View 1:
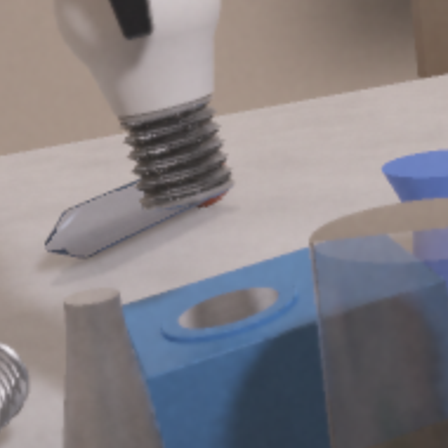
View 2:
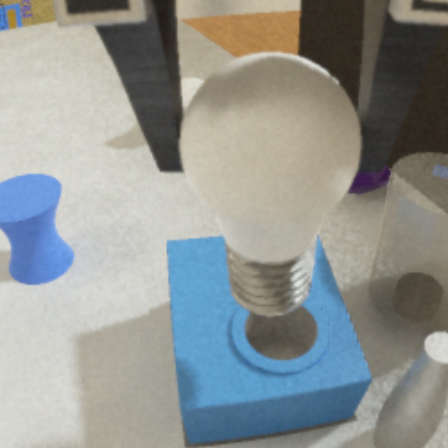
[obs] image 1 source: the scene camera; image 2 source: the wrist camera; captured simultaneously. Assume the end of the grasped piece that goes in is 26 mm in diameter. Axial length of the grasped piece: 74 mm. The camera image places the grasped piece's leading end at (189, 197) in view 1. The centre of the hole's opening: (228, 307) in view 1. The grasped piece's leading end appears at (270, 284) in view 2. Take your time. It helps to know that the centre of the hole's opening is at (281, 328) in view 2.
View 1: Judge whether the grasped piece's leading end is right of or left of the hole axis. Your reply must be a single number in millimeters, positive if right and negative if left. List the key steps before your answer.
Leading end at (189, 197), hole at (228, 307)
Gap along the axis ≈ 30.6 mm
Pushed straight in, it lands at (217, 303)
Its miss has a component of 9.7 px left
Scale that way ≈ 3.82 px/mm
Offset = 9.7 / 3.82 = 2.5 mm
=> -2.5
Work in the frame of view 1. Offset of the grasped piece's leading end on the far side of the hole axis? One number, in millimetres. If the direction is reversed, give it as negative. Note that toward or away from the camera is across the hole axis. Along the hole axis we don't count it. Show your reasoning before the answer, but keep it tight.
View 1: leading end at (189, 197), hole at (228, 307)
View 2: leading end at (270, 284), hole at (281, 328)
Let g be the gap along the axis, d the offset away from view 1's camera, and s the offset to the right in view 1
s ≈ -2.5 mm
In view 1 it looks 31.0 mm out along the axis: 0.95 g + 0.3 d = 31.0
In view 2 it looks -5.3 mm across the axis (right is positive): -0.97 d - 0.23 s = -5.3
Solving: g = 30.7 mm, d = 6.1 mm
=> 6.1
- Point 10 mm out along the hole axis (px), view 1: (219, 272)
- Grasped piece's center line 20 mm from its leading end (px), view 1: (170, 124)
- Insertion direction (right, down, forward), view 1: [0.21, 0.96, 0.21]
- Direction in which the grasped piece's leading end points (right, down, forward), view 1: [0.22, 0.96, 0.16]
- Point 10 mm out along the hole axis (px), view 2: (283, 313)
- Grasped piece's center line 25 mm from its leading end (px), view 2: (270, 228)
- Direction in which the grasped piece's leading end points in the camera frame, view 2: [0.00, 0.79, 0.61]
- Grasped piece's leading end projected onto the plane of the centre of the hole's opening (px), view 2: (265, 335)
